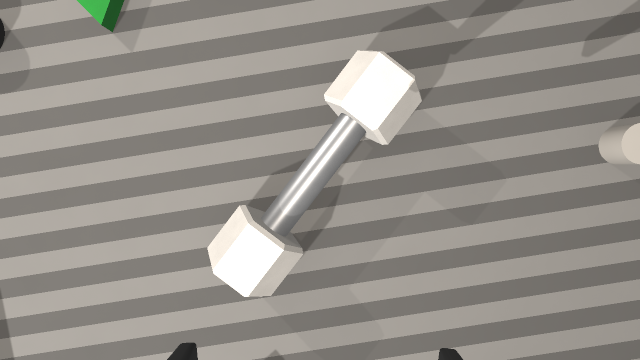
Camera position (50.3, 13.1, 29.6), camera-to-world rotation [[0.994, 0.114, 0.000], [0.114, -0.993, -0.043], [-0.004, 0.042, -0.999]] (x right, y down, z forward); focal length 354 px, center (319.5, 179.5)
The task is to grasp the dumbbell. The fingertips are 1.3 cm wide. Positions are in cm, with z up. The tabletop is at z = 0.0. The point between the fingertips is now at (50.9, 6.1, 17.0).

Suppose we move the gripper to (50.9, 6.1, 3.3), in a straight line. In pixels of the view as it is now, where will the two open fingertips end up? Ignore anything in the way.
(261, 257) and (378, 259)

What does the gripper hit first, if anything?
The dumbbell

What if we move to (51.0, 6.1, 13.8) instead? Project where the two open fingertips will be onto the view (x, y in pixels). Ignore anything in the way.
(222, 317) and (416, 321)

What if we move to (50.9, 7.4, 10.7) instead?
(240, 269) and (402, 273)

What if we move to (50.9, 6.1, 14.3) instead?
(218, 322) and (418, 326)

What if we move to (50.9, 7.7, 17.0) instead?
(201, 311) and (443, 316)

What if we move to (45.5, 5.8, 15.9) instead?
(70, 332) and (291, 336)

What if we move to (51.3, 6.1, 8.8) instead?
(252, 281) and (399, 284)
